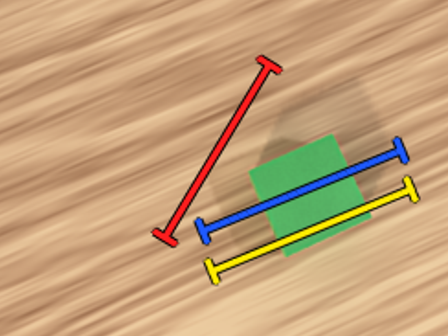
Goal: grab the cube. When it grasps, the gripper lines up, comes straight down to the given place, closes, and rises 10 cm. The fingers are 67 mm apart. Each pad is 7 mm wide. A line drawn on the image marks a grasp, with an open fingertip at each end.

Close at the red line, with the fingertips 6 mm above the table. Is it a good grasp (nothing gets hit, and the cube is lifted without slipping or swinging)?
No
